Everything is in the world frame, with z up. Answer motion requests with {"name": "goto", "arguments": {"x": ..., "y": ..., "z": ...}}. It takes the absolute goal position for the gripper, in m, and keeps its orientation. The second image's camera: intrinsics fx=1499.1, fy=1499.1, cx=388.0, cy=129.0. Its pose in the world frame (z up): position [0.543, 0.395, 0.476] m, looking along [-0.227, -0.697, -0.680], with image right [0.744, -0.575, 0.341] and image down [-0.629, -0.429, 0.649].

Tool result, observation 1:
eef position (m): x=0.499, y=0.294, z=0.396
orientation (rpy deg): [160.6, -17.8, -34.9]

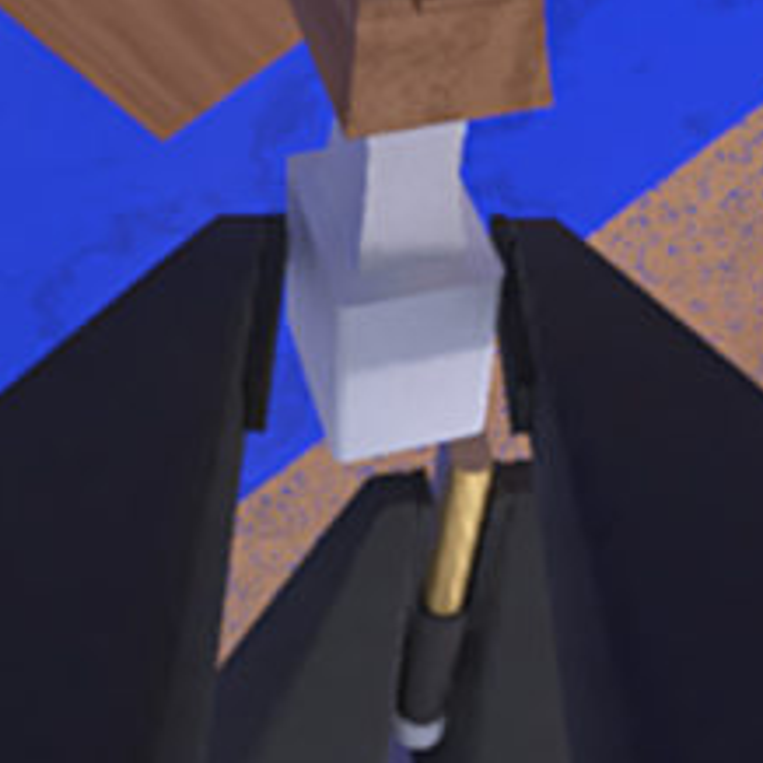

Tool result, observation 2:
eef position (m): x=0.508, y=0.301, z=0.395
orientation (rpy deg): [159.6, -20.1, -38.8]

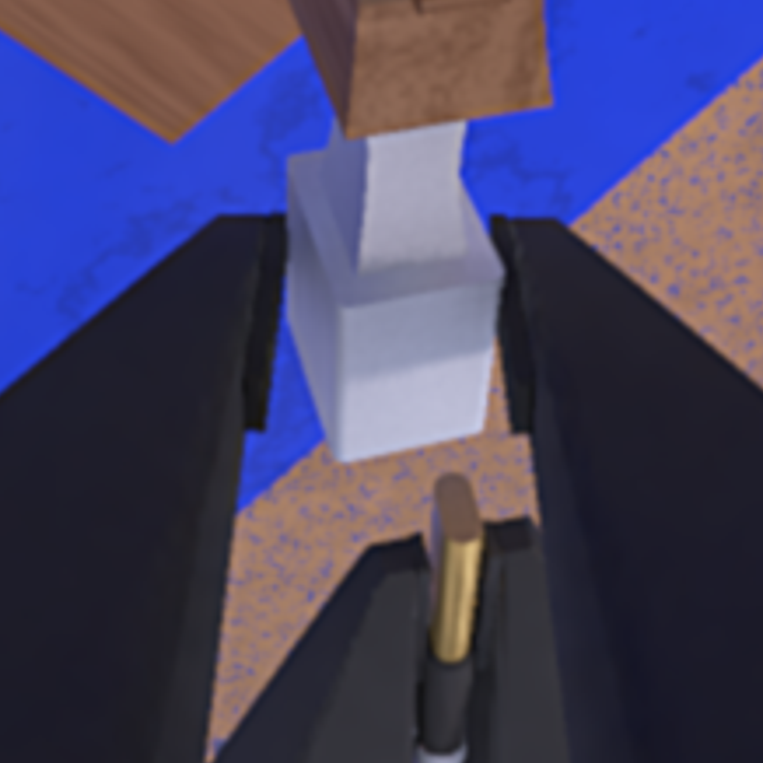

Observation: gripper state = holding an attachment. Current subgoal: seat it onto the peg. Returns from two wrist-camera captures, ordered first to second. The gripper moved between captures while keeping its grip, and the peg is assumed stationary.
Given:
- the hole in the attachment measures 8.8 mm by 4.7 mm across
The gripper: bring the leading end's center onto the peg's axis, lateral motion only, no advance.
{"name": "goto", "arguments": {"x": 0.514, "y": 0.296, "z": 0.397}}
